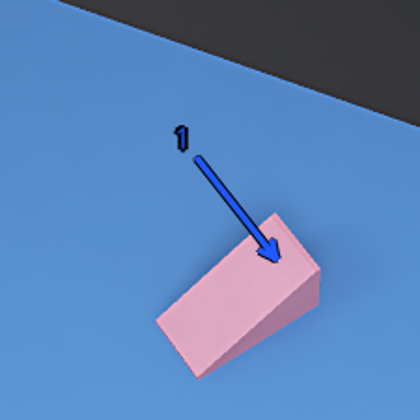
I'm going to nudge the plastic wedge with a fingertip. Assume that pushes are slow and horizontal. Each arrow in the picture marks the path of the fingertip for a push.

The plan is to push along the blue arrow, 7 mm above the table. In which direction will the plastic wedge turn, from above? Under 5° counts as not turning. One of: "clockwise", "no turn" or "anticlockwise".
clockwise

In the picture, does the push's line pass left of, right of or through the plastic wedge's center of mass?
Right of it

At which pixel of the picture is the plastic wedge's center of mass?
(253, 292)

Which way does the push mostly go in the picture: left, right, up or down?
down

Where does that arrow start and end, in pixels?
From (197, 159) to (275, 258)
